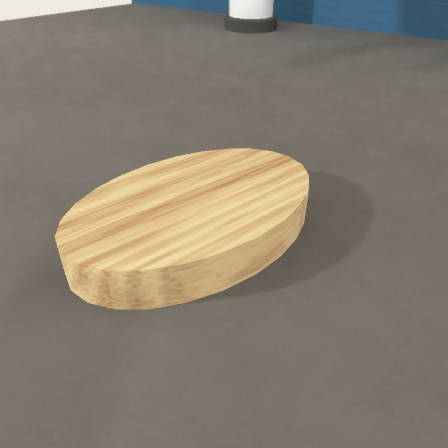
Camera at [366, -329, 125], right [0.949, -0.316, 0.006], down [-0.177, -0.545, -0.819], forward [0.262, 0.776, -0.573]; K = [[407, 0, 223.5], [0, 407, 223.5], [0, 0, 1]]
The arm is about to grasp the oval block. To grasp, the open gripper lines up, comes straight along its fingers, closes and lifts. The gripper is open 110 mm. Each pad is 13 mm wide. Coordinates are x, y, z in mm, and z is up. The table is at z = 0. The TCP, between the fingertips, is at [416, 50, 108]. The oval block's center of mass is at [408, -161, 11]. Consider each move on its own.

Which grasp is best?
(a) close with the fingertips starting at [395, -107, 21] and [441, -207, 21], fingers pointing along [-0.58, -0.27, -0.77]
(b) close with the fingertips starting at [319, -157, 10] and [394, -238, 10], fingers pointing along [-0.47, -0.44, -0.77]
(a)

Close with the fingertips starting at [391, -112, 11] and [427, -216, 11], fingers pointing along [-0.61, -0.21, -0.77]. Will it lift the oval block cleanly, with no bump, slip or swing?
Yes

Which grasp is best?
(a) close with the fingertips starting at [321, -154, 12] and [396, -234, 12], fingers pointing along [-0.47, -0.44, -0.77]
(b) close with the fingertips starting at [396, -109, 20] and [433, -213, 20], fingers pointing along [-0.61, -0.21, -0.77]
(b)
